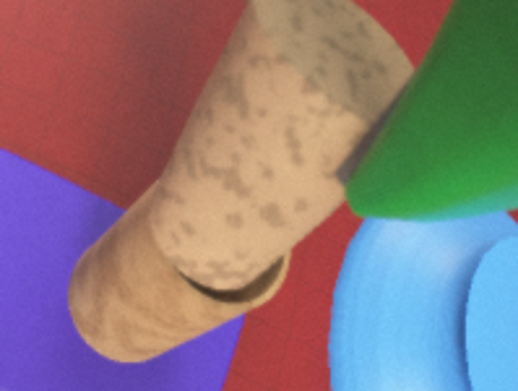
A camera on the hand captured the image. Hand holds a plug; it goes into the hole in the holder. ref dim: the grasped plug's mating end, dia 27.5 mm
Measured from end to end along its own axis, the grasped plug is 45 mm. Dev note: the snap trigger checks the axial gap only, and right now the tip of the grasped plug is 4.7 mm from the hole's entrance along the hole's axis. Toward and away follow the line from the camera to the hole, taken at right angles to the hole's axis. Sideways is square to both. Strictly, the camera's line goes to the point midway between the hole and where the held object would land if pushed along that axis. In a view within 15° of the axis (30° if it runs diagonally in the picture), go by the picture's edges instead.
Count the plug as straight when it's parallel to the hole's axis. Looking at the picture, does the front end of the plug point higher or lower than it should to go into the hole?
lower
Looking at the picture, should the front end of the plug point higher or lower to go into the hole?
higher
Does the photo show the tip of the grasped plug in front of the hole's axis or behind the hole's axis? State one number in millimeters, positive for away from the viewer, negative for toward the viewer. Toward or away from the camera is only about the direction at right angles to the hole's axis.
-6.7
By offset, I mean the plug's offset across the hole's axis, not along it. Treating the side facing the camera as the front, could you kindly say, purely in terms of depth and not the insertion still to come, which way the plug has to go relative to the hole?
Toward the back
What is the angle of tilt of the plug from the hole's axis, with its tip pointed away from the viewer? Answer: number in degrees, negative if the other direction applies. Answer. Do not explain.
-11
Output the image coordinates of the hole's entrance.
(224, 229)
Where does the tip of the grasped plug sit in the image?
(207, 230)
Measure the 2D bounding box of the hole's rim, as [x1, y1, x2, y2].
[158, 160, 284, 303]
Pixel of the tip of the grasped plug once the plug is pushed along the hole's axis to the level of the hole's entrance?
(195, 239)
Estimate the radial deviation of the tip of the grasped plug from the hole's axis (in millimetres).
6.9
